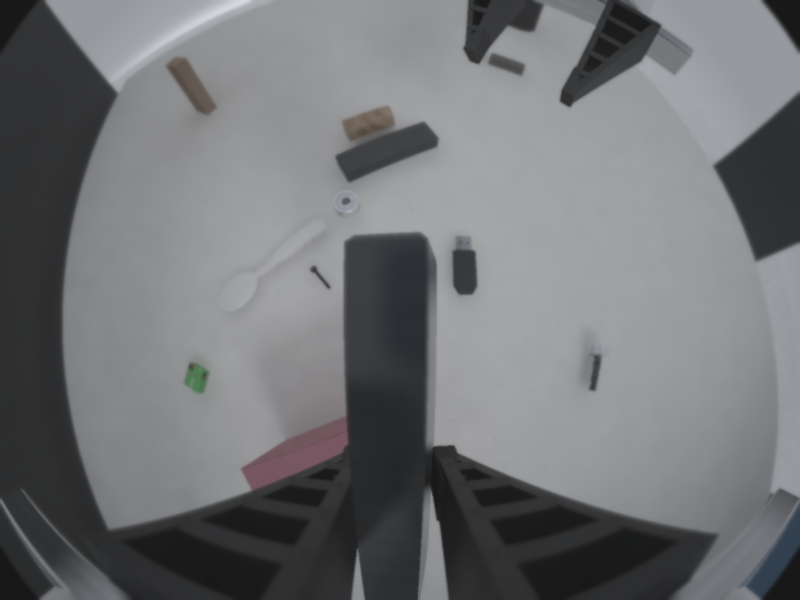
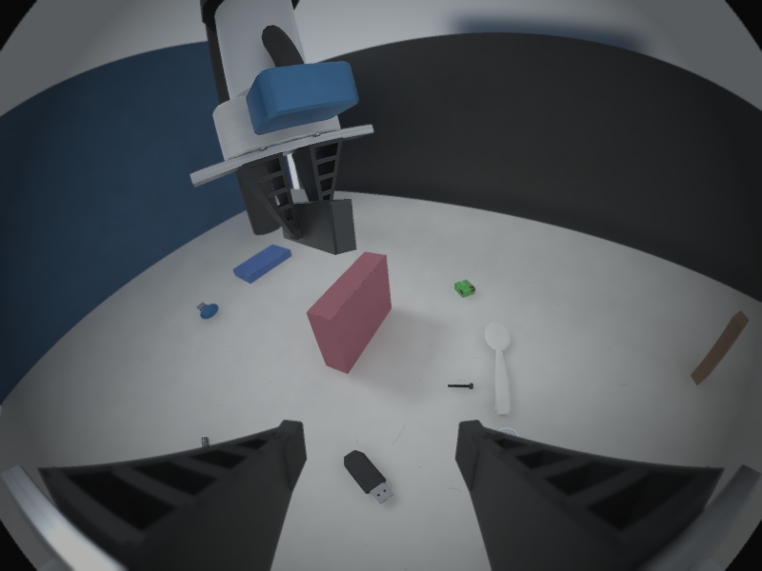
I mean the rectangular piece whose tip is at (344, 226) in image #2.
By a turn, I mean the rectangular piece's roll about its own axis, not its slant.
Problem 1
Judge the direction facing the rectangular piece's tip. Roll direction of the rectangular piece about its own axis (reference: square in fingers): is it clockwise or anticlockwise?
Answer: clockwise
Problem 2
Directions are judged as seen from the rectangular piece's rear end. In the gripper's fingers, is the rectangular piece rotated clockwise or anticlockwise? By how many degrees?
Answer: anticlockwise, 10 degrees
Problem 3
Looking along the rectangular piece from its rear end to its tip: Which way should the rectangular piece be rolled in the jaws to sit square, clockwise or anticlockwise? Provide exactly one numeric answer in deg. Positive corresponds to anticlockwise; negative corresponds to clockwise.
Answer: -10
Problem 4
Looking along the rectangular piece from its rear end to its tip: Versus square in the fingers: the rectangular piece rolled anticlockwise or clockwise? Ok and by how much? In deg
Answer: anticlockwise, 10 degrees
